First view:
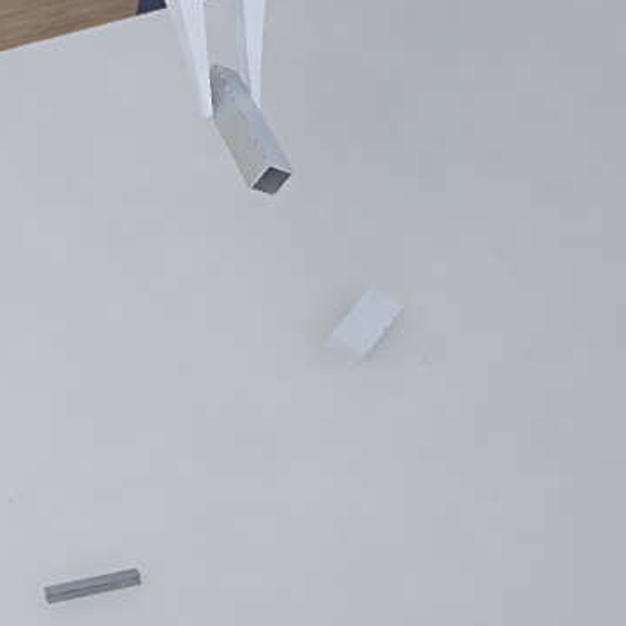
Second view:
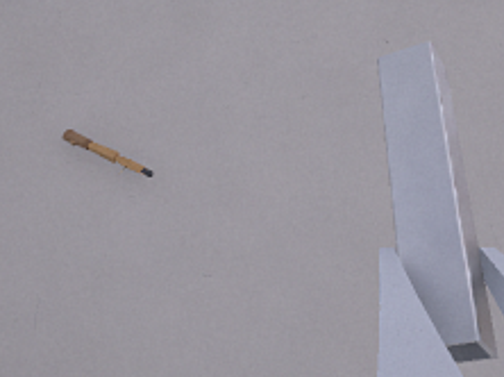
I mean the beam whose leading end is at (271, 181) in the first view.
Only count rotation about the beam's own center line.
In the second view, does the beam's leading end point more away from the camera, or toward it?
away

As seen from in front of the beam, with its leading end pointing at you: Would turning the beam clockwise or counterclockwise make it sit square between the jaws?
counterclockwise
